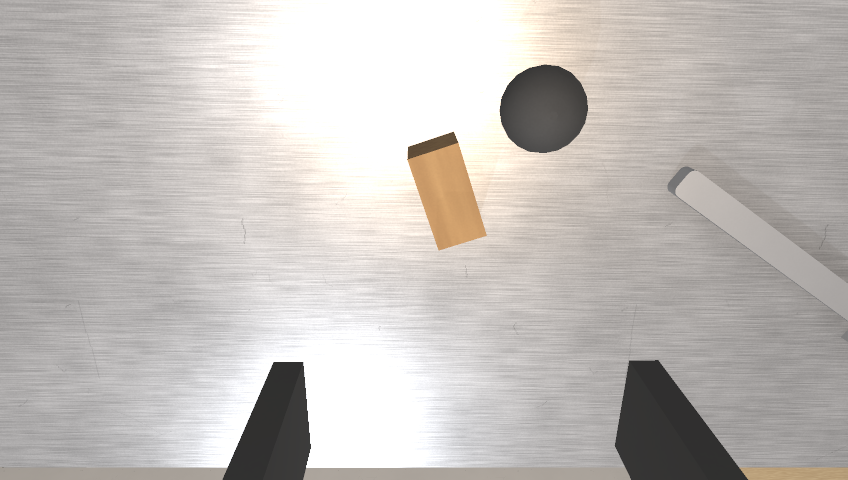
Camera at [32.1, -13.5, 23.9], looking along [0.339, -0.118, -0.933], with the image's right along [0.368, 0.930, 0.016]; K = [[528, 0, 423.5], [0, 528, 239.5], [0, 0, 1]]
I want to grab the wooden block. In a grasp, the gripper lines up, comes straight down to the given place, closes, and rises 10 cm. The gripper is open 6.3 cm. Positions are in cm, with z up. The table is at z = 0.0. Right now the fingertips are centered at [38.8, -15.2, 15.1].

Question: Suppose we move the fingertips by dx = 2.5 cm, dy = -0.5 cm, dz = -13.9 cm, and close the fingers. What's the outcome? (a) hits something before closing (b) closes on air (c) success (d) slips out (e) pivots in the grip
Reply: d
